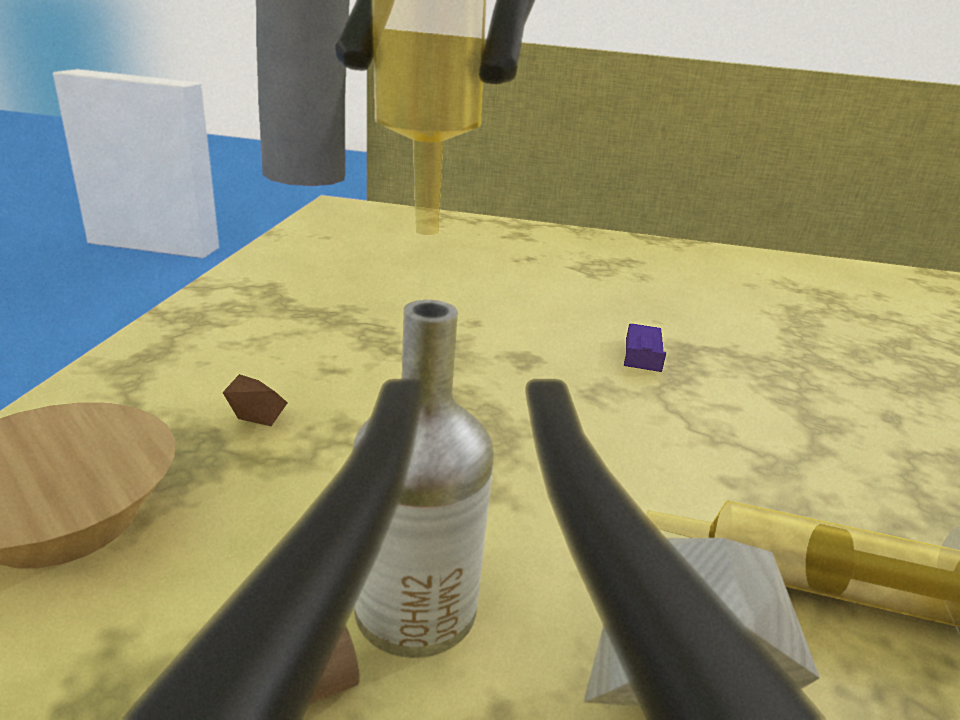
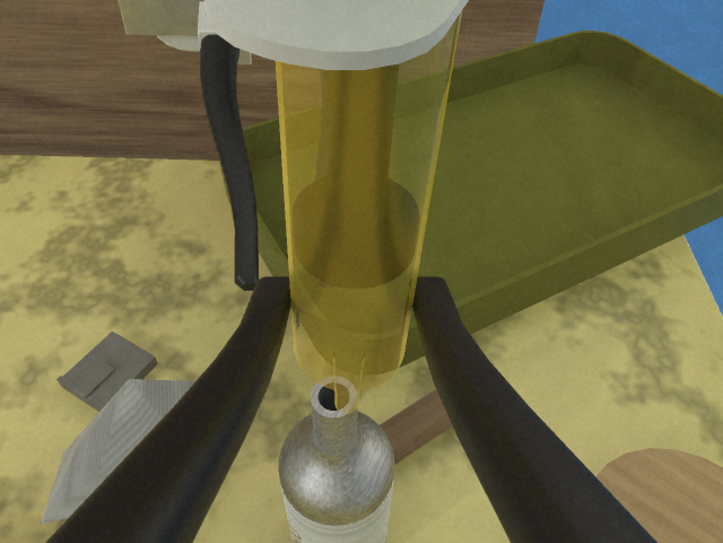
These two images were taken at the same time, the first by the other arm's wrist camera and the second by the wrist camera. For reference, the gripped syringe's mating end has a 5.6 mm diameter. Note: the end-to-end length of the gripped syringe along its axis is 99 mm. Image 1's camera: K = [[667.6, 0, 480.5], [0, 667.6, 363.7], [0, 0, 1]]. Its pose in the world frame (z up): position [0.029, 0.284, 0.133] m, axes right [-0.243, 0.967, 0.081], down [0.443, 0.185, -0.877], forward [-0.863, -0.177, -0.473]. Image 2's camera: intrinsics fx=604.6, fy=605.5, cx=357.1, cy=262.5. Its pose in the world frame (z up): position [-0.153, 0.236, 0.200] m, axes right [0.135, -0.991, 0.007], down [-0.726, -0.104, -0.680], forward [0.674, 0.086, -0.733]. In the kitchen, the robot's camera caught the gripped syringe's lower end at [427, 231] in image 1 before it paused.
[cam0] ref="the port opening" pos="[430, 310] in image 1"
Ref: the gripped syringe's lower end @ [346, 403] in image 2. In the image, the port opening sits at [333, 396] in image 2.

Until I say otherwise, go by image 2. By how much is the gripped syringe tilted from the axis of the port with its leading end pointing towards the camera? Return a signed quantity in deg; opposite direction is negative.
0

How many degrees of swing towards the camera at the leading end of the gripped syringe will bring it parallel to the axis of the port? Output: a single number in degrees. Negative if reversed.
0

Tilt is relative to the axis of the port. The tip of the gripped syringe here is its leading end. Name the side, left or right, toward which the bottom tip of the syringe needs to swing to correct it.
right

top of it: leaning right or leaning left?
right

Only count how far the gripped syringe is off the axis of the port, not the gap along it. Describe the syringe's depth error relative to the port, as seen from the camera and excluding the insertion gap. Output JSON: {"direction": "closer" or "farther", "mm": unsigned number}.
{"direction": "closer", "mm": 9.2}

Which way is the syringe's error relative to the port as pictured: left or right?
Right

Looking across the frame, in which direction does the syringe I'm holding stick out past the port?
To the right.
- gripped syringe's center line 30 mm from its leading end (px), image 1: [428, 64]
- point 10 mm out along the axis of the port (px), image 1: [433, 261]
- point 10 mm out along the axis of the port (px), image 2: [332, 371]
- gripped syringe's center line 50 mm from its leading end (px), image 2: [356, 216]
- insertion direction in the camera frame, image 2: [-0.01, 0.68, 0.73]
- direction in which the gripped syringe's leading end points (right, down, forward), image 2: [-0.04, 0.68, 0.73]
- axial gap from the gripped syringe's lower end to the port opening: 12.6 mm
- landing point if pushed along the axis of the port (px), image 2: [346, 434]
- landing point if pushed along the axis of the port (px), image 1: [424, 291]

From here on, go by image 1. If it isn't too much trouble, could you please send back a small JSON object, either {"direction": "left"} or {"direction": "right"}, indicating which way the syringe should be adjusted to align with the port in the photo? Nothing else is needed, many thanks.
{"direction": "right"}

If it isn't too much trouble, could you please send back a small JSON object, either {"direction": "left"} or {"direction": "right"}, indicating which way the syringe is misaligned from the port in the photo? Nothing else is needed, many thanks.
{"direction": "left"}
